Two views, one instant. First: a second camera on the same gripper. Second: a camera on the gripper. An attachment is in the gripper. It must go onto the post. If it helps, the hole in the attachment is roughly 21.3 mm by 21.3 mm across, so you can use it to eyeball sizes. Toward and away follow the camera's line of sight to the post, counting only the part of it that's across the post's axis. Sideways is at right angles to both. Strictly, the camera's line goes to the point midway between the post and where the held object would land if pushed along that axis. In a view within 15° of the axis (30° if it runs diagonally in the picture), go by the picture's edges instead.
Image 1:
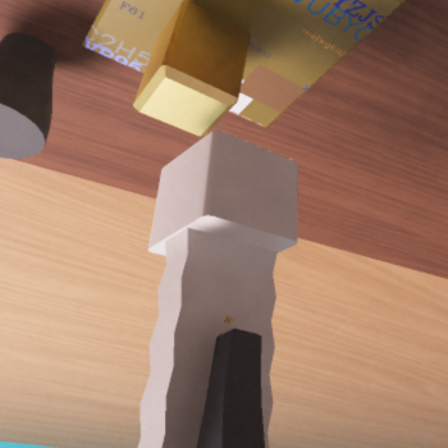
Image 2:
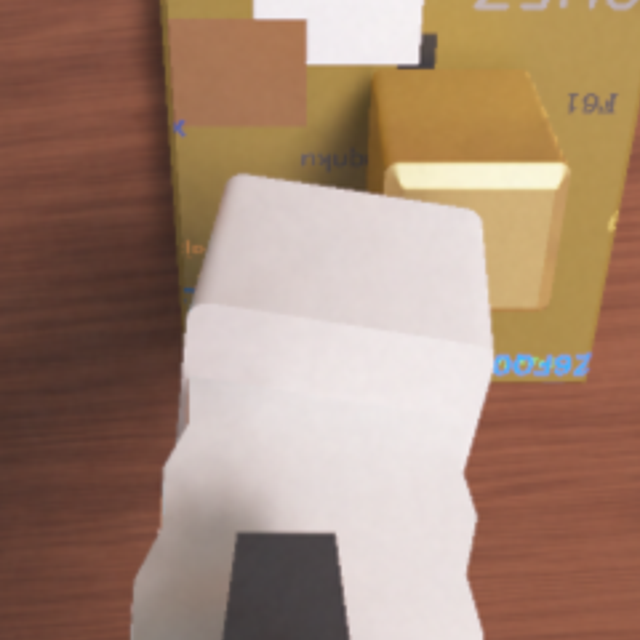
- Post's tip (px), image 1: (183, 108)
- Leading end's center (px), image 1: (230, 166)
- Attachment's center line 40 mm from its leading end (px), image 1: (217, 321)
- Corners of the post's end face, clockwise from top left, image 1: (164, 76), (230, 105), (200, 137), (137, 111)
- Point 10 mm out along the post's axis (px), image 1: (175, 139)
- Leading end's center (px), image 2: (336, 294)
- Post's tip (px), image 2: (472, 250)
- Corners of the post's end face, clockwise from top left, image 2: (401, 185), (558, 185), (539, 310), (392, 310)
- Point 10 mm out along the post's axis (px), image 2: (485, 302)
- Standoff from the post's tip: 10.5 mm
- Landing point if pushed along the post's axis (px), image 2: (333, 240)
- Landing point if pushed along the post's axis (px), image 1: (236, 135)
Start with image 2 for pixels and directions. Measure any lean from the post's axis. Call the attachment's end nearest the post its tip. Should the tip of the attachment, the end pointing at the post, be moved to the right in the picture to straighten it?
No
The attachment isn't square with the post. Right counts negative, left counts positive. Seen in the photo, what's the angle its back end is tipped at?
5.4°
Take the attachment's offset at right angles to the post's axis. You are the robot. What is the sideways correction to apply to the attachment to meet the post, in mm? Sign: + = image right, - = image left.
+15.7 mm
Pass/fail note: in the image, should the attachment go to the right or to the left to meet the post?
To the right
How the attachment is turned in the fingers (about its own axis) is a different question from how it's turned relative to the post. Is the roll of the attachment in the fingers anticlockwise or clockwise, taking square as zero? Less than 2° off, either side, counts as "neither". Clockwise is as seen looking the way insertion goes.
Clockwise
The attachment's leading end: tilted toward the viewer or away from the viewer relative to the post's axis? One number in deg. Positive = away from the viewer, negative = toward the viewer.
1.9
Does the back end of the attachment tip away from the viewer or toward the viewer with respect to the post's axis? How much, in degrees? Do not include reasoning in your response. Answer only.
Toward, 1.9°
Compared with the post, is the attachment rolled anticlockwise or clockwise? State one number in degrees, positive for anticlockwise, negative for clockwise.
-6.8
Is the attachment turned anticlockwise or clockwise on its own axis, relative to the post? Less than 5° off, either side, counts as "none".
Clockwise
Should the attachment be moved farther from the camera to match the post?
Yes
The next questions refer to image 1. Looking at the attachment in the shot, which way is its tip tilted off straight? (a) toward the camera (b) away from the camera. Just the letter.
a
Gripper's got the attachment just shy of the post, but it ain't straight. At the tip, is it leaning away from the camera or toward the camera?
Toward
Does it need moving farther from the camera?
No.
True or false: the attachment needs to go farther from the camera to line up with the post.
False
